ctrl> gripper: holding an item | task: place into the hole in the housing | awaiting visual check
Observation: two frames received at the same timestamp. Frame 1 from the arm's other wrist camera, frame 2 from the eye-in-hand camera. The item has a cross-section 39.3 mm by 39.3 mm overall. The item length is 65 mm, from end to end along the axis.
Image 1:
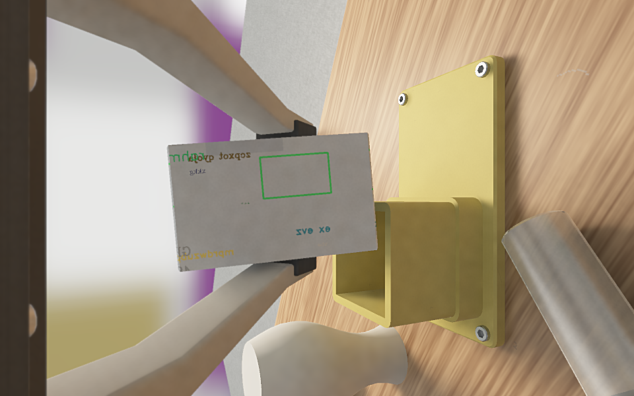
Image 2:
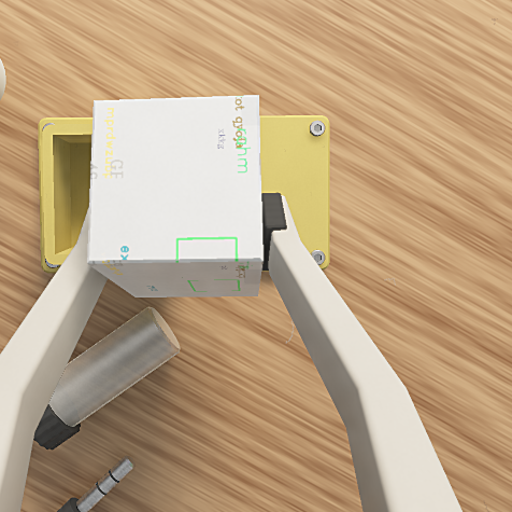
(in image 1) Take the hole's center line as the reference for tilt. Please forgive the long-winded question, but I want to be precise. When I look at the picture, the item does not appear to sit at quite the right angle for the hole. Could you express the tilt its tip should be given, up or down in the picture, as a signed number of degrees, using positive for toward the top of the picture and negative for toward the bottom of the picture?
-3.7°
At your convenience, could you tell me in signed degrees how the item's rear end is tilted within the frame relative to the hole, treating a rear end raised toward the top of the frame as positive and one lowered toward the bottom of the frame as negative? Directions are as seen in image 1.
-3.7°
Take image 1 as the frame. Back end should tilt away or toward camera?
toward
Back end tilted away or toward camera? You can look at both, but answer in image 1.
away
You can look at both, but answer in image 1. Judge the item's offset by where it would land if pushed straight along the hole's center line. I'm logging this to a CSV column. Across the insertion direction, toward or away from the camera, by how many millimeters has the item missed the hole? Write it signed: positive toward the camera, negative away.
16.6
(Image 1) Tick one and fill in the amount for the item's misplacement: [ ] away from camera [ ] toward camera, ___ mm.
Toward camera, 16.6 mm
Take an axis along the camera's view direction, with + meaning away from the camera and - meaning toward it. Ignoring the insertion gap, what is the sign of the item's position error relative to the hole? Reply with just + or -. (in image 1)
-
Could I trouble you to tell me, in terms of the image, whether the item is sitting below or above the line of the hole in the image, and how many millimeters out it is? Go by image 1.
Above, 26.6 mm
